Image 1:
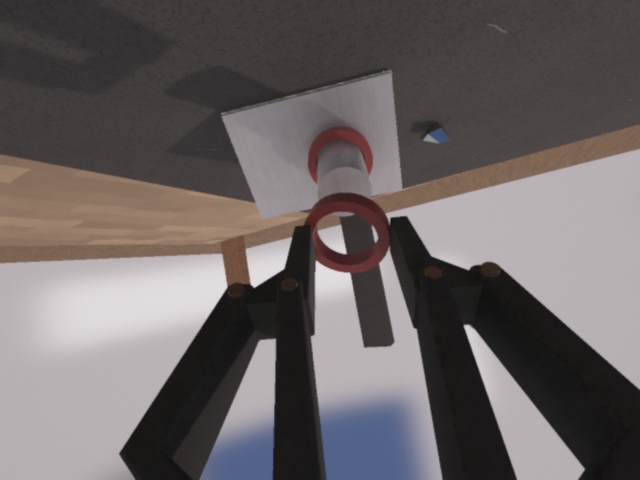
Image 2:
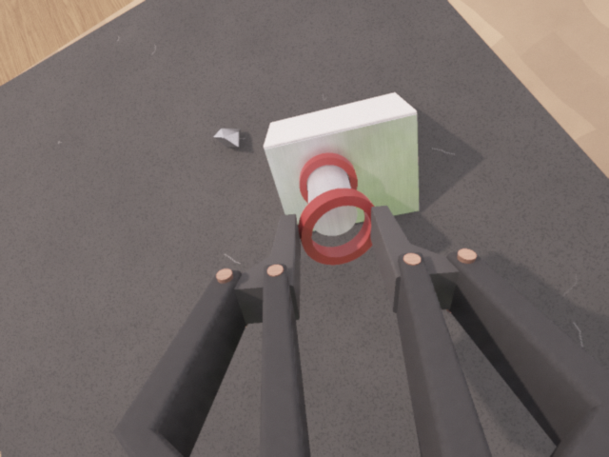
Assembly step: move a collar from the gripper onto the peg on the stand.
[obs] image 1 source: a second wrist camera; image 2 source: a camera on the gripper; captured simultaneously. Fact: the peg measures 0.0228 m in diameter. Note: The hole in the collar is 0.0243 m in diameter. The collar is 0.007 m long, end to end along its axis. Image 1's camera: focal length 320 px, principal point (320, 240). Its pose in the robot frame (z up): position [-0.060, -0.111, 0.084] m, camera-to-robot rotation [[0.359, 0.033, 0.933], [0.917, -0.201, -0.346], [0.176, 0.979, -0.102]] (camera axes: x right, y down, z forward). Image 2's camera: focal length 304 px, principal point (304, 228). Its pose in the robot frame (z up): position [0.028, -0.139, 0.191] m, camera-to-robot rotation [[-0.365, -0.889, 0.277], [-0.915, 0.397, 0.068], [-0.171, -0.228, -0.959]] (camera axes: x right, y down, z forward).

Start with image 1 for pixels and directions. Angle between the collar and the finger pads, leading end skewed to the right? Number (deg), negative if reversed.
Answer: +12
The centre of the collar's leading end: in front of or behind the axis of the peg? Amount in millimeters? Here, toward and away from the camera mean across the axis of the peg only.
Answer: Behind, 7.2 mm
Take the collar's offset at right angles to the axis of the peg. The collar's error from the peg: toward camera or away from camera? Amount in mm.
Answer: Away from camera, 7.2 mm.
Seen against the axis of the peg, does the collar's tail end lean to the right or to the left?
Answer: Left
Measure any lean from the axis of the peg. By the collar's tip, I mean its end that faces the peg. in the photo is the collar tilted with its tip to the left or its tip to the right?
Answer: right
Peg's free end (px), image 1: (344, 192)
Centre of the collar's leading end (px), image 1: (347, 229)
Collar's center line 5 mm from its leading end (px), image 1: (345, 236)
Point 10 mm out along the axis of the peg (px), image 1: (346, 204)
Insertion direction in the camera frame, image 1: [0.00, -0.58, 0.81]
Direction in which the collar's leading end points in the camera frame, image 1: [0.21, -0.58, 0.79]
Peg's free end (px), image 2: (333, 216)
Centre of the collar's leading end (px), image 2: (336, 223)
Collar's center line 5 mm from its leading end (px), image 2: (340, 230)
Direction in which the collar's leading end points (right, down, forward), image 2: [-0.22, -0.55, 0.81]
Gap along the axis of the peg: 16.6 mm
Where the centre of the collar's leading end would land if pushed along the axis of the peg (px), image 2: (333, 202)
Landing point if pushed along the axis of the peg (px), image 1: (344, 208)
